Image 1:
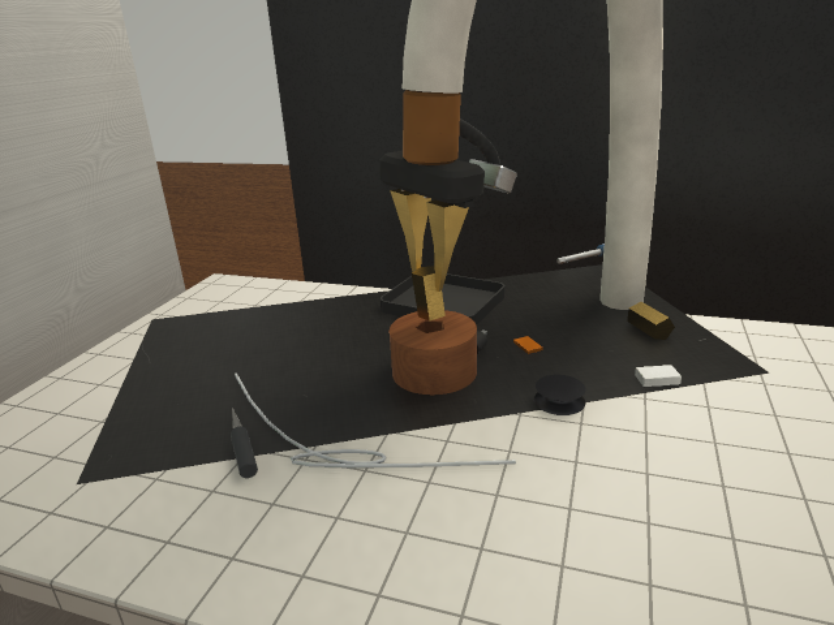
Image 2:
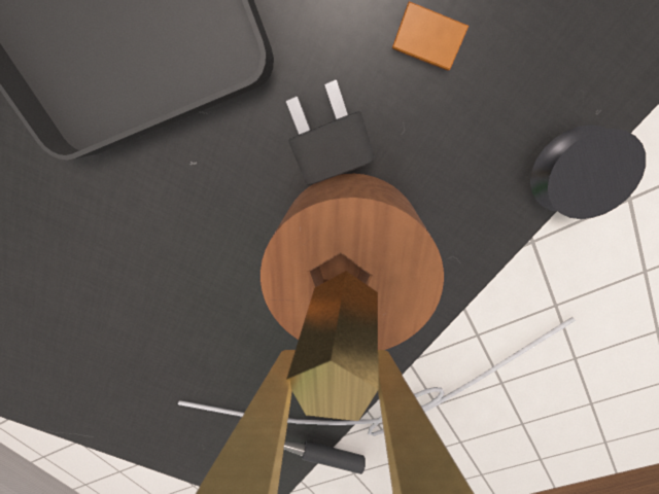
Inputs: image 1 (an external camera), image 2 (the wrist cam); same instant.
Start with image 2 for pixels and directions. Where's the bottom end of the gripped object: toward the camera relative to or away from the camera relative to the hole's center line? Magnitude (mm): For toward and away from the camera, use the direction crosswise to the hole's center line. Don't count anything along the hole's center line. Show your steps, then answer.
Image 2: tip at (345, 298), hole at (339, 282)
Image 1: tip at (432, 314), hole at (430, 326)
Let g be the gap along the axis, d the offset away from image 2's camera, and s the offset to the right in image 2
s ≈ 3.5 mm
In image 2 it looks 7.2 mm out along the axis: 0.53 g + 0.85 d - 0.02 s = 7.2
In image 1 it looks 12.3 mm out along the axis: 0.89 g - 0.29 d - 0.34 s = 12.3
Solving: g = 14.9 mm, d = -0.7 mm
Final answer: toward, 0.7 mm
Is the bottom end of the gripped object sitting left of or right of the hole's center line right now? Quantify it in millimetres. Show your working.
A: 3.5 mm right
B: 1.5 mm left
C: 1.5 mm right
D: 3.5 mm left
Tip at (345, 298), hole at (339, 282)
Gap along the axis ≈ 14.9 mm
Pushed straight in, it lands at (346, 281)
Its miss has a component of 6.7 px right
Scale that way ≈ 1.94 px/mm
Offset = 6.7 / 1.94 = 3.5 mm
Final answer: A
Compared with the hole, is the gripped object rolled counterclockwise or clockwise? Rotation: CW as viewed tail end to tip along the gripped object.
counterclockwise
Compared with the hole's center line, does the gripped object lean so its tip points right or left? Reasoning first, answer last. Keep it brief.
Tip at (345, 298)
50 mm back along its center line: (331, 393)
If it were straight, that would be at (343, 388)
The difference has a component of 11.5 px left
At about 3.09 px/mm, that's 11.5 / 3.09 = 3.7 mm
Its tail end leans asin(3.7 / 50) = 4° that way, so its tip points right
Final answer: right
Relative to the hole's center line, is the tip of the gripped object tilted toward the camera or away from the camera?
toward
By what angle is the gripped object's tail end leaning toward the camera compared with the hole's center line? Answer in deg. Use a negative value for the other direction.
-4
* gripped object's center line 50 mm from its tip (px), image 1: (426, 271)
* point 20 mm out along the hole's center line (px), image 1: (429, 309)
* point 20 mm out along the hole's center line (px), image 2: (337, 305)
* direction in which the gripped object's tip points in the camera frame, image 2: [0.12, -0.47, 0.87]
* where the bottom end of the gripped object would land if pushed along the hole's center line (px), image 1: (433, 326)
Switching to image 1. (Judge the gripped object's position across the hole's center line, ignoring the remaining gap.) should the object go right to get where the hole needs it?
no
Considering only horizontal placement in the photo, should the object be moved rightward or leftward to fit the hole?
It should be moved leftward.
